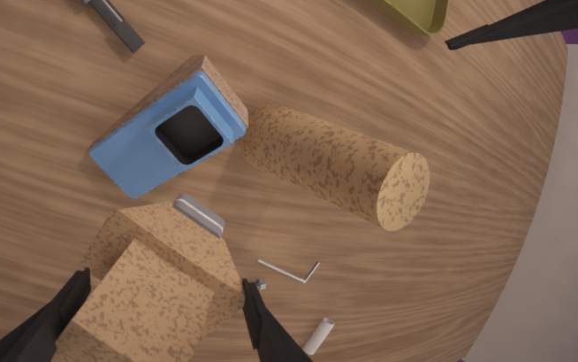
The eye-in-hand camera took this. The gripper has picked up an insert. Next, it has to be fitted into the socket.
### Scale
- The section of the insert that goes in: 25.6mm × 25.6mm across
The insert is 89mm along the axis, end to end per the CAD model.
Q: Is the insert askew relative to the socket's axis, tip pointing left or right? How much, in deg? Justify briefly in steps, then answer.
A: Tip at (191, 223)
50 mm back along its center line: (155, 290)
If it were straight, that would be at (176, 311)
The difference has a component of 25.3 px left
At about 2.73 px/mm, that's 25.3 / 2.73 = 9.3 mm
Its rear end leans asin(9.3 / 50) = 11° that way, so its tip points right
So: 11 degrees right

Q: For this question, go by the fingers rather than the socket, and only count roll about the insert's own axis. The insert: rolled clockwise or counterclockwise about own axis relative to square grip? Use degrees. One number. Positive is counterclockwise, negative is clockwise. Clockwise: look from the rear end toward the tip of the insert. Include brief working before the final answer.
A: Across its tip, its midline runs from (170, 208) to (212, 237)
Square in the fingers, that would run from (167, 218) to (216, 227)
So it's rolled about 30° clockwise
So: -30

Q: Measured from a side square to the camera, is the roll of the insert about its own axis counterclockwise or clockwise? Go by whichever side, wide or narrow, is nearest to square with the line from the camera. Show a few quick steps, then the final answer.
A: Across its tip, its midline runs from (170, 208) to (212, 237)
Square to the camera, that would run from (169, 211) to (214, 234)
So it's rolled about 9° clockwise
So: clockwise

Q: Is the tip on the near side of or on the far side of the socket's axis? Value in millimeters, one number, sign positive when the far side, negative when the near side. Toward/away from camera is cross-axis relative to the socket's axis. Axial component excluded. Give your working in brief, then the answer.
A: Tip at (191, 223), socket at (188, 136)
Gap along the axis ≈ 38.7 mm
Pushed straight in, it lands at (199, 176)
Its miss has a component of 36.5 px to the far side
Scale that way ≈ 1.5 px/mm
Offset = 36.5 / 1.5 = 24.3 mm
So: 24.3

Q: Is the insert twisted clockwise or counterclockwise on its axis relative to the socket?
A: counterclockwise

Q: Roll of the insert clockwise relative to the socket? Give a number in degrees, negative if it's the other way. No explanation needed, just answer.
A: -21

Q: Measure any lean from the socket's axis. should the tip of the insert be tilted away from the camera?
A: no

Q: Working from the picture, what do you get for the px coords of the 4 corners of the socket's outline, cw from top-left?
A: (151, 130), (193, 101), (227, 142), (184, 167)

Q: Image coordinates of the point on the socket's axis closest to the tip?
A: (177, 180)
